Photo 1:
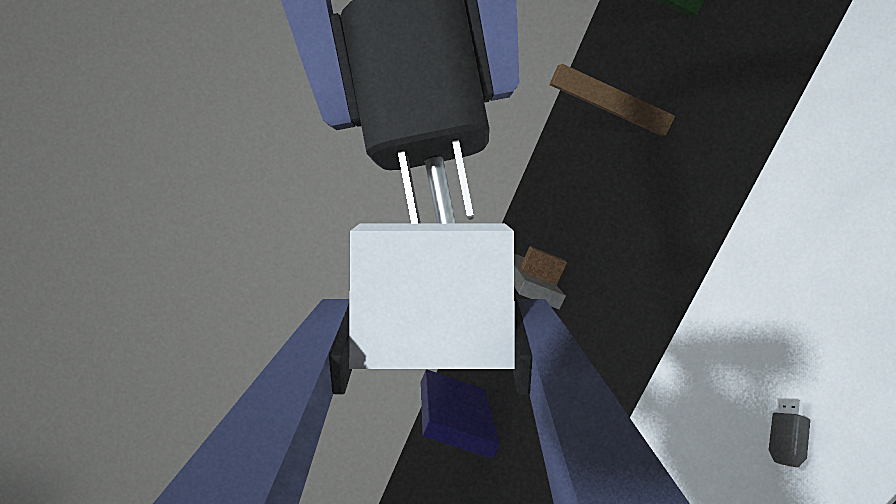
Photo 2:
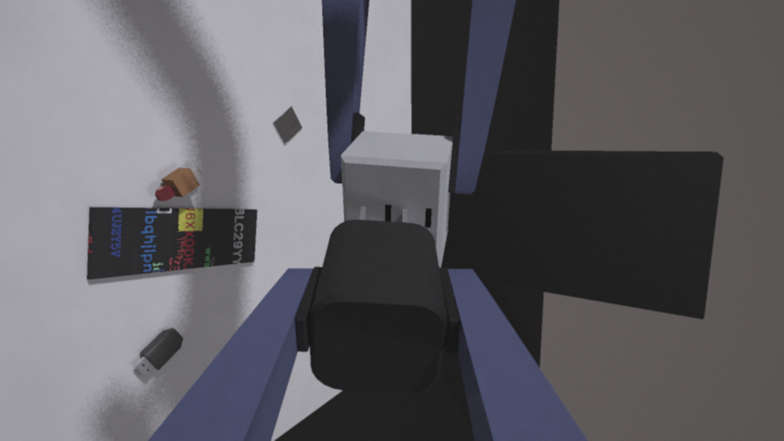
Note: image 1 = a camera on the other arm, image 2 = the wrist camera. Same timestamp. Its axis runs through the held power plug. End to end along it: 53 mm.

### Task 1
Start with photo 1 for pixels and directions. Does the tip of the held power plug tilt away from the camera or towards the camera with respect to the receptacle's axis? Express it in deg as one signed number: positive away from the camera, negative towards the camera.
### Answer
-1

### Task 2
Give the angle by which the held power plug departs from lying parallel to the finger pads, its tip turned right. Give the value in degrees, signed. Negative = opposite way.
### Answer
0

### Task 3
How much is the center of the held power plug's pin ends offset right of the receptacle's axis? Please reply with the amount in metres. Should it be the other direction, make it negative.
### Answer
+0.0078

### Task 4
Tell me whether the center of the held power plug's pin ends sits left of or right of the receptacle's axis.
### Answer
right

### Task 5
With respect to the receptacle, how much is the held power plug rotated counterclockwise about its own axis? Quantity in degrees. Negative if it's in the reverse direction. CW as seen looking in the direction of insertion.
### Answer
-4

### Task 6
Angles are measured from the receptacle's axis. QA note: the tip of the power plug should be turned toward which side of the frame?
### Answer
Left

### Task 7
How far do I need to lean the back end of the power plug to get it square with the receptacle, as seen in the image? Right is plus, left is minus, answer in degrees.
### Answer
11°
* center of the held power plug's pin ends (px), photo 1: (445, 225)
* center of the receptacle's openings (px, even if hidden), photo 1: (413, 231)
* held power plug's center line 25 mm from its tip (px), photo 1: (426, 125)
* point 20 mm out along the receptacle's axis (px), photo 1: (413, 149)
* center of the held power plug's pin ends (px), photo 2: (382, 230)
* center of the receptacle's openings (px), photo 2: (407, 230)
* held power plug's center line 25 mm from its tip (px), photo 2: (380, 275)
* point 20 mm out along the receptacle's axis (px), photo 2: (396, 263)
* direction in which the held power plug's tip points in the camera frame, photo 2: [0.00, -0.46, 0.89]
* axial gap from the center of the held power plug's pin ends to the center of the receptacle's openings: 0.0015 m
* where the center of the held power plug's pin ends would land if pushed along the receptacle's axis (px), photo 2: (383, 228)
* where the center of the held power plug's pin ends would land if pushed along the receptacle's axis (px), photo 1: (445, 231)
